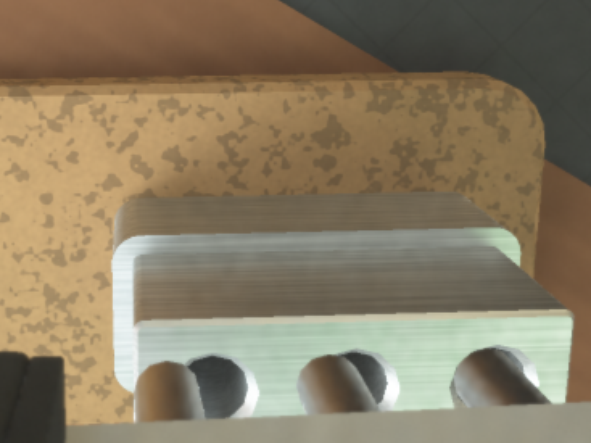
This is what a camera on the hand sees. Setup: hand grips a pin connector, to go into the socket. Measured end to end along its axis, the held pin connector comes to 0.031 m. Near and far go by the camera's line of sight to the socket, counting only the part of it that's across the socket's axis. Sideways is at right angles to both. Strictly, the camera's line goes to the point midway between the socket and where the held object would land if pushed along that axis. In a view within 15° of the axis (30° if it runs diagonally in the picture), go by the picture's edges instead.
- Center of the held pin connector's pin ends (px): (327, 383)
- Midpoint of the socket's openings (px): (354, 390)
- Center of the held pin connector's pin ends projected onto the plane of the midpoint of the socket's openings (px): (306, 334)
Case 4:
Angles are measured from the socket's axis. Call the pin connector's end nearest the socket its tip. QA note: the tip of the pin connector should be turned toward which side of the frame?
Right
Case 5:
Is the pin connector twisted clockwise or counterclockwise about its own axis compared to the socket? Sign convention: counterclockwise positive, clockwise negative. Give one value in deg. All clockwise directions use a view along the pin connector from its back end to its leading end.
-1
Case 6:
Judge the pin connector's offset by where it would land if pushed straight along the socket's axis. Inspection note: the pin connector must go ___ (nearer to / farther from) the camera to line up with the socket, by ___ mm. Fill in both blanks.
Farther from, 6.6 mm
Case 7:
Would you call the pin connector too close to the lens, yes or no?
Yes
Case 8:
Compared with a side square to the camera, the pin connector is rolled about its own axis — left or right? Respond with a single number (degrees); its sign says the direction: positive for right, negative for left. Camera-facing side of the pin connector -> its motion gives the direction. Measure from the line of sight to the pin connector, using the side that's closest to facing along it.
26
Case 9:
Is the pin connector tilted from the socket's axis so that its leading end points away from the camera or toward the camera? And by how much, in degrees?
Toward, 1°
